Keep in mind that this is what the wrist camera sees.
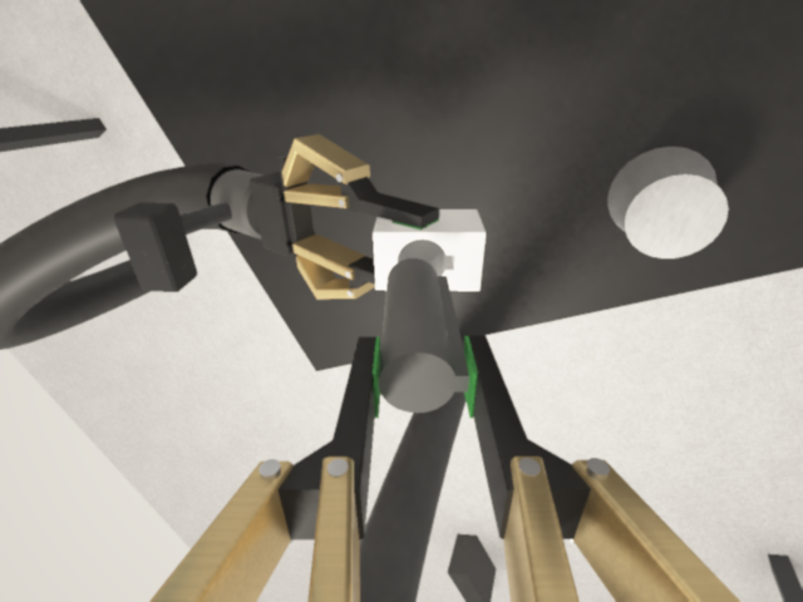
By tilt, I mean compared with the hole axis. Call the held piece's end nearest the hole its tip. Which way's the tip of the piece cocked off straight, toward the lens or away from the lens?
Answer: Away

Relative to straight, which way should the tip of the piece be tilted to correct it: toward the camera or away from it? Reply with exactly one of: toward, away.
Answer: toward

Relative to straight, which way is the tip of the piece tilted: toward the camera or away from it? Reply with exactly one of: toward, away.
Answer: away

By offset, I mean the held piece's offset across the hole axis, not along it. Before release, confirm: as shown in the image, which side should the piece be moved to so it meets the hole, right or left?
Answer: Right

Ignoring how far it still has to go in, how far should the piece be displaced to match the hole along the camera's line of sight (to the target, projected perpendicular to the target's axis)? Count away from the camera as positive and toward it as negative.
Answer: +3 mm

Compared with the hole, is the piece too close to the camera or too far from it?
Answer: Too close

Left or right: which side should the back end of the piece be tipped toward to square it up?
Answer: Left

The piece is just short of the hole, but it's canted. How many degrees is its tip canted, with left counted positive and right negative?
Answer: +2.0°

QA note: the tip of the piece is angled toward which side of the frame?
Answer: Left
